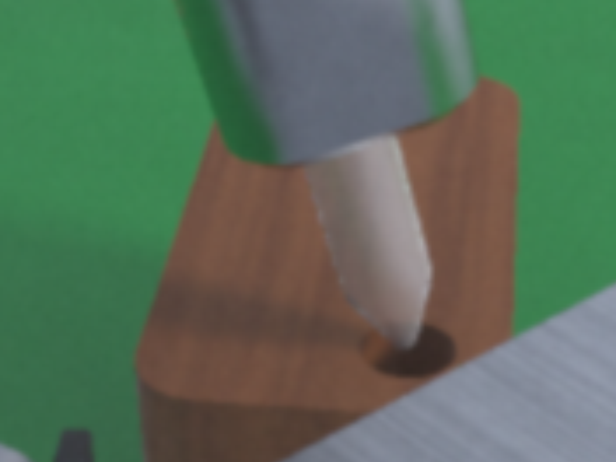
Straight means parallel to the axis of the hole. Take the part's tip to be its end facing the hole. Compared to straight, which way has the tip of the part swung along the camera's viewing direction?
Away from the camera
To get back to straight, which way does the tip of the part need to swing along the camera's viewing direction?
Toward the camera
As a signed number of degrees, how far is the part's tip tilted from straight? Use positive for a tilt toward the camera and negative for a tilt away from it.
-5°
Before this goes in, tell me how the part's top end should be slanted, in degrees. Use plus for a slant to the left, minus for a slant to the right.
-14°
